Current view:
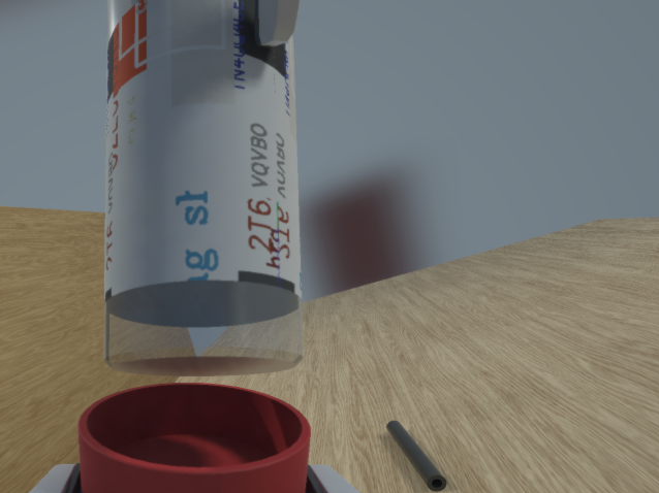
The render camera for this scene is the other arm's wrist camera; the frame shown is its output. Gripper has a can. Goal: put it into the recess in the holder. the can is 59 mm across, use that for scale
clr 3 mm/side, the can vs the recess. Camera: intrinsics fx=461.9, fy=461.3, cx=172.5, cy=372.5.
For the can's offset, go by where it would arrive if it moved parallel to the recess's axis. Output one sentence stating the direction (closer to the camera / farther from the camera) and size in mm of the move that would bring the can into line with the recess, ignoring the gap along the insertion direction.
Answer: Move it 2 mm closer to the camera.

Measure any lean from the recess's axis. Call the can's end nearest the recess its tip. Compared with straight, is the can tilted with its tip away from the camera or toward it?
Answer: It's tilted with its tip toward the camera.

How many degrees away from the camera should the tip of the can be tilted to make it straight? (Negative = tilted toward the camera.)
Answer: 22.2°

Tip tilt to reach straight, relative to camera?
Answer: 22.2° away from the camera.

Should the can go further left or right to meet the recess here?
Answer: left

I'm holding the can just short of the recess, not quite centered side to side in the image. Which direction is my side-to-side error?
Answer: Rightward.

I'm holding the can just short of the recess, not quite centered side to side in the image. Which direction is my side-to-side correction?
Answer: Leftward.

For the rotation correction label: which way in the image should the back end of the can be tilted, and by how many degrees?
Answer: Right, 1.9°

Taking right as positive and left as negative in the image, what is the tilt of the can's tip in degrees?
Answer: 1.9°
